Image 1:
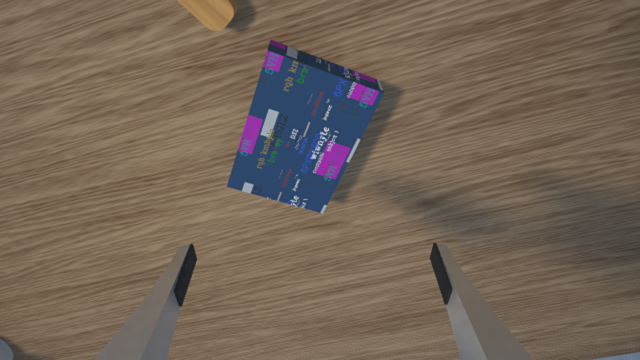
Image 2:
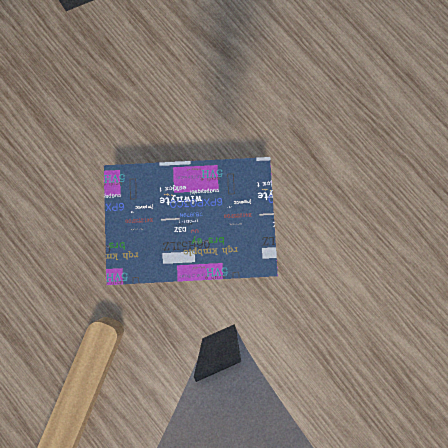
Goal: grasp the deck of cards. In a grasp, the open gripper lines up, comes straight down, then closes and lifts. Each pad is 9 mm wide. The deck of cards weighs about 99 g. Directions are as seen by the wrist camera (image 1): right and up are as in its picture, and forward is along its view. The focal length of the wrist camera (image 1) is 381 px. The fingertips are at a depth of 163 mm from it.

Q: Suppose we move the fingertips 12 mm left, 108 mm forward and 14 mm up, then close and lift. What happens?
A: It slips out as the fingers close.
